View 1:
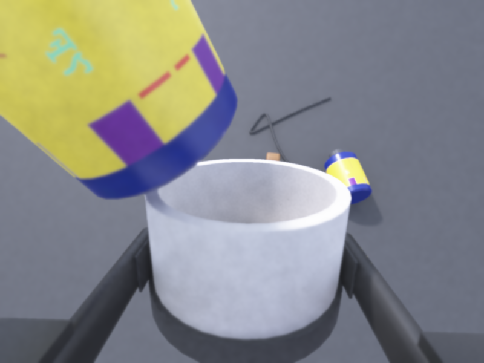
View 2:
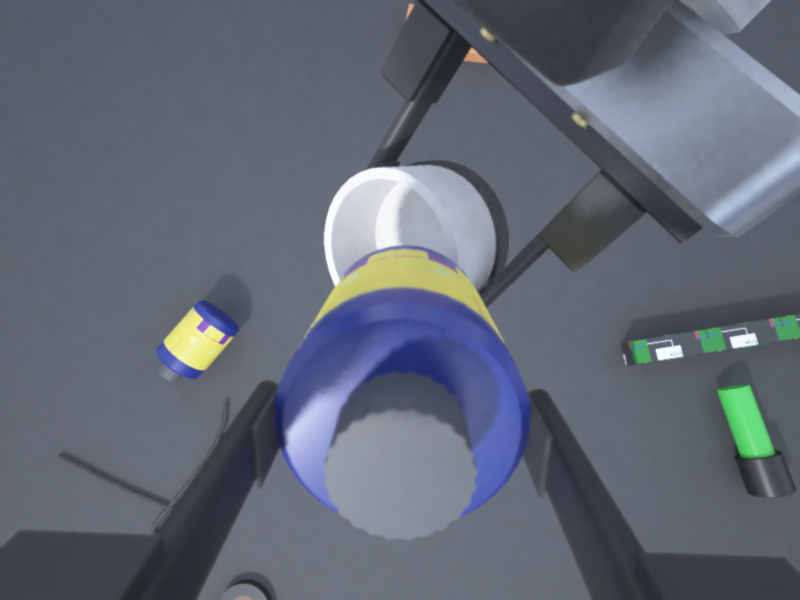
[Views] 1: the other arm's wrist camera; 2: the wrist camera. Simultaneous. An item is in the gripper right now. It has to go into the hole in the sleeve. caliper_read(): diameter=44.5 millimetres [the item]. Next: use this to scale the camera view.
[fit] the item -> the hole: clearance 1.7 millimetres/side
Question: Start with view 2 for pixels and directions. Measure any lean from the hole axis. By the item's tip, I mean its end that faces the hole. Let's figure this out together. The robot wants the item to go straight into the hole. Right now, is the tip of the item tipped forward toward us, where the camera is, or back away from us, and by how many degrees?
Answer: Back away from us, 32 degrees.
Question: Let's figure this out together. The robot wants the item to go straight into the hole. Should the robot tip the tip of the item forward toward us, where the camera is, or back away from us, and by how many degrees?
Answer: Forward toward us, 32 degrees.
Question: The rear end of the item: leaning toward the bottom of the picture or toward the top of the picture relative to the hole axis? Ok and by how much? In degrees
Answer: 13° down
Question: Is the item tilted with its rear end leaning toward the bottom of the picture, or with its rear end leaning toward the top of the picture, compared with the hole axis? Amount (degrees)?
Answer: 13° down
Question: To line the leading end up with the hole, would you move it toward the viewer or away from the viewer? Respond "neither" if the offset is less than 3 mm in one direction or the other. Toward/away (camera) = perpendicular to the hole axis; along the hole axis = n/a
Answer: away
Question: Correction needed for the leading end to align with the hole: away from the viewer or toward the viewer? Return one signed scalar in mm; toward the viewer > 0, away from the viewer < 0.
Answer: -7.9
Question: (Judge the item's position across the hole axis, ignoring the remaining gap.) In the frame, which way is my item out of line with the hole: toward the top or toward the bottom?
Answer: bottom
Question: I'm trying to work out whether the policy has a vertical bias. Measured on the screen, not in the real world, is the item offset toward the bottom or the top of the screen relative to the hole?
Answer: Bottom
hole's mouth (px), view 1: (247, 183)
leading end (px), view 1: (165, 139)
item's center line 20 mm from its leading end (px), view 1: (113, 71)
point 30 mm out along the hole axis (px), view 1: (250, 66)
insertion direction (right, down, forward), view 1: [-0.02, 0.95, 0.32]
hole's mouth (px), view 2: (384, 254)
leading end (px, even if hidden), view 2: (404, 318)
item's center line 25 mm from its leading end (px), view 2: (403, 351)
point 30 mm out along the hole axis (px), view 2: (317, 273)
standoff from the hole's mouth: 11.6 mm
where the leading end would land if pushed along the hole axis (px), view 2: (426, 307)
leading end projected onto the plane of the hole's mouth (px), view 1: (169, 180)
